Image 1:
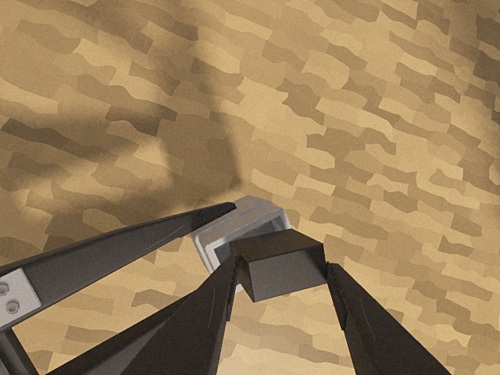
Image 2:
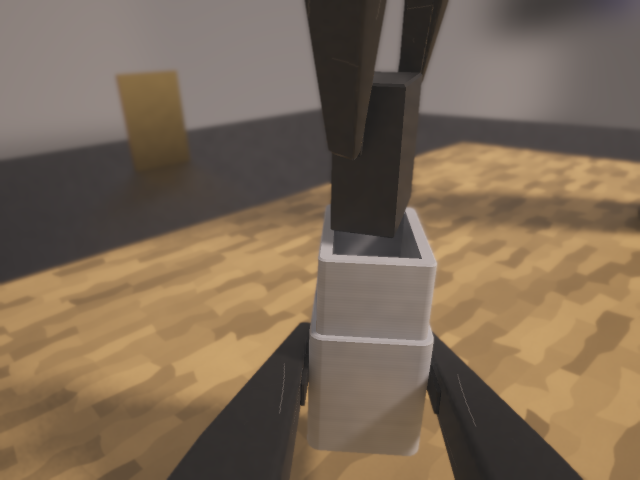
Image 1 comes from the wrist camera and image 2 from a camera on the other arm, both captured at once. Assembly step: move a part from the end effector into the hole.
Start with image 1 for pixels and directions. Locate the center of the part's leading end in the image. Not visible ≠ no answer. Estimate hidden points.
(263, 251)
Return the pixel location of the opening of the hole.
(256, 251)
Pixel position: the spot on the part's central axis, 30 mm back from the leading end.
(287, 270)
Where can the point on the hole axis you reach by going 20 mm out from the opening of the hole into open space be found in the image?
(271, 263)
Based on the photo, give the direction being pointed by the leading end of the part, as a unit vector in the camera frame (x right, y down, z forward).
[-0.24, -0.06, 0.97]
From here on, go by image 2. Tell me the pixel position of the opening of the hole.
(373, 229)
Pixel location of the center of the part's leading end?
(374, 213)
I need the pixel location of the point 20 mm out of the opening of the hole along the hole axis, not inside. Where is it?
(379, 149)
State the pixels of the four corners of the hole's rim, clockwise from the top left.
(336, 207), (405, 210), (422, 258), (332, 254)
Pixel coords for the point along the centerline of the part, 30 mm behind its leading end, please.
(381, 88)
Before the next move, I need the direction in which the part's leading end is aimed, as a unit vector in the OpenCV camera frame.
[-0.01, 0.91, 0.42]
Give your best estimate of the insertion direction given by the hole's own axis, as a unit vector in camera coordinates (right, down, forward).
[-0.03, 0.92, 0.38]
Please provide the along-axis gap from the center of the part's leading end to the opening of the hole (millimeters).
3.4 mm
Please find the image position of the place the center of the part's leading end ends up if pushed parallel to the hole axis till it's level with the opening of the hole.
(373, 226)
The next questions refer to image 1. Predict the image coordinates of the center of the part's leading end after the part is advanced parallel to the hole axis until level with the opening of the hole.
(260, 249)
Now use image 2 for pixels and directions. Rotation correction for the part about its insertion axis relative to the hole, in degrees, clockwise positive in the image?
-14
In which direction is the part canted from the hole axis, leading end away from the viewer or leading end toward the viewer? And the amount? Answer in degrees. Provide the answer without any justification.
away, 3°
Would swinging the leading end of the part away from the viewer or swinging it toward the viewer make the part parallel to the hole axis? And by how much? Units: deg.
toward, 3°
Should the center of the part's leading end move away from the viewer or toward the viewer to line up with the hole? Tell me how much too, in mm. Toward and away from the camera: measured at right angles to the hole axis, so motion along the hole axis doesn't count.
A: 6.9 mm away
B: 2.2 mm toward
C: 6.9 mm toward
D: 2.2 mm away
B
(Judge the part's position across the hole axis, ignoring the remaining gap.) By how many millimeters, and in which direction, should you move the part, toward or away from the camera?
2.2 mm toward the camera
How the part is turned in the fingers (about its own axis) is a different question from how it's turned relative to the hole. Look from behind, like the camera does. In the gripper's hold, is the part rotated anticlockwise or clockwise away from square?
It's rotated anticlockwise by 13 degrees.
